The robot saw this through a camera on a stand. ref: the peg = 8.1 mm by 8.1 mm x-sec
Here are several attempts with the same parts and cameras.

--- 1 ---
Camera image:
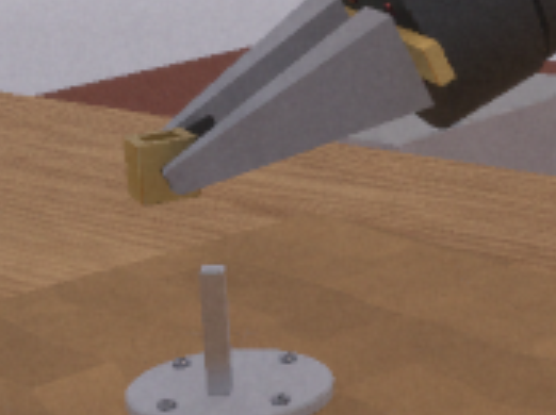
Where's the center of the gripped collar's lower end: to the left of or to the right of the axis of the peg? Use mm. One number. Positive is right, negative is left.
-13.5
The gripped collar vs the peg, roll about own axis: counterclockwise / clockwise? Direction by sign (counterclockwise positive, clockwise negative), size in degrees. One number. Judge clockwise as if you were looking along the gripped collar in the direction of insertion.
23
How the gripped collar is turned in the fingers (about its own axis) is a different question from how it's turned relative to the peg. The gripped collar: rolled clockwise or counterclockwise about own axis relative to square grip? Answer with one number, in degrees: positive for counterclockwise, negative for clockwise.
0

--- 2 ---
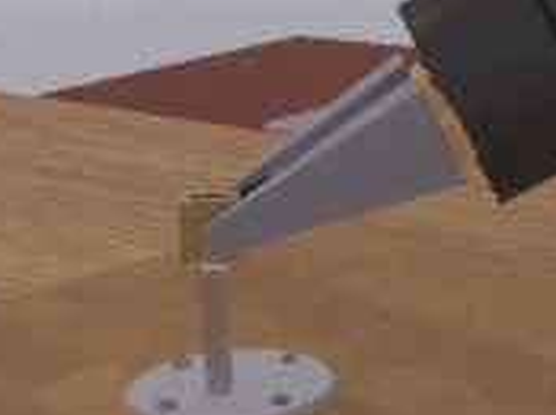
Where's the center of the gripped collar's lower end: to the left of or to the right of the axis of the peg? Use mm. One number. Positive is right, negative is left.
0.4
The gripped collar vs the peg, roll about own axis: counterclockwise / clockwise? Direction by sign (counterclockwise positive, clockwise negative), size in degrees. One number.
6
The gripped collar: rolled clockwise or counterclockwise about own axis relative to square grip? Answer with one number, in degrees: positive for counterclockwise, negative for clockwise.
0

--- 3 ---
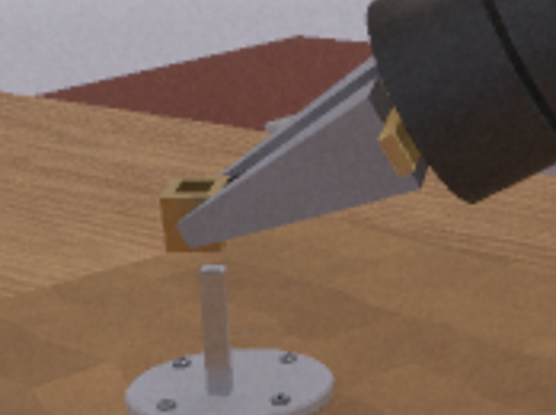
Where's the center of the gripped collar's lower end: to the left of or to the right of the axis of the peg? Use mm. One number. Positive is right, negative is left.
-3.0
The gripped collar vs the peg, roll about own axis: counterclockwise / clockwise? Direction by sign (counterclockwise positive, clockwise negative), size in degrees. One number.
-7
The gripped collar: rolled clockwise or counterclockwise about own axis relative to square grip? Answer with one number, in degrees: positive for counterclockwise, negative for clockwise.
0

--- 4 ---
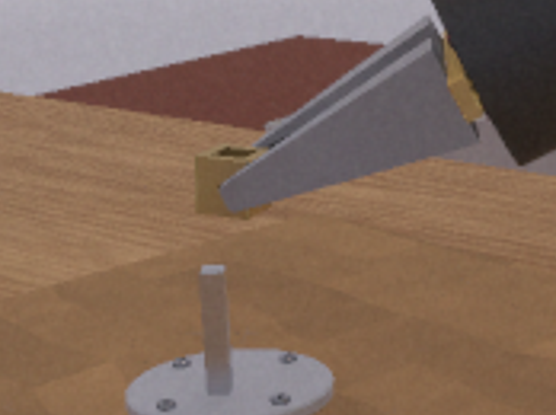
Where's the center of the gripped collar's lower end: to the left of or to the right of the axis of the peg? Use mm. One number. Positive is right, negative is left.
8.6
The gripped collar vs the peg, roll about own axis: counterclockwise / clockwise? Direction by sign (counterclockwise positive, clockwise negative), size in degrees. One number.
-21
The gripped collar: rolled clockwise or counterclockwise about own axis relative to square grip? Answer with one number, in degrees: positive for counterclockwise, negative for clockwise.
-21

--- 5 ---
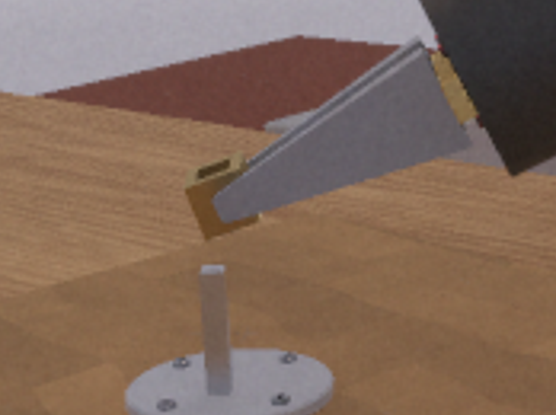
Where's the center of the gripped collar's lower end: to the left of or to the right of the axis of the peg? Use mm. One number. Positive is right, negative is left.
8.6
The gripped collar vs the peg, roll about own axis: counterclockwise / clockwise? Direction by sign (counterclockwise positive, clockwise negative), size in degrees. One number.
1
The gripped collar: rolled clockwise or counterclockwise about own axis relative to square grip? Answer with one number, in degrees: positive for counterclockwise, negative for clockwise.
-2
